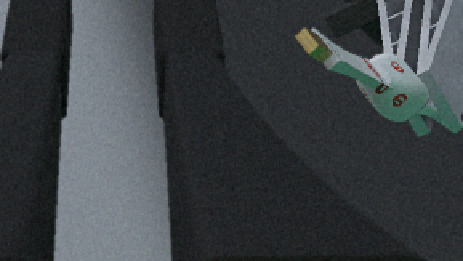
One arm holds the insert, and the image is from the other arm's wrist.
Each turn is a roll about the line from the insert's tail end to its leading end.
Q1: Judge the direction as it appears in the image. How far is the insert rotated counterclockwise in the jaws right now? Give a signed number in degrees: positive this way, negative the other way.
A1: 18.6
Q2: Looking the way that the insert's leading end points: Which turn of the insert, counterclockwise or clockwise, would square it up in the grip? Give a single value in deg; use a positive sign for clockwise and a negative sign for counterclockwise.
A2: -18.6
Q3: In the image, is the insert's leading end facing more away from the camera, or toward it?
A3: toward
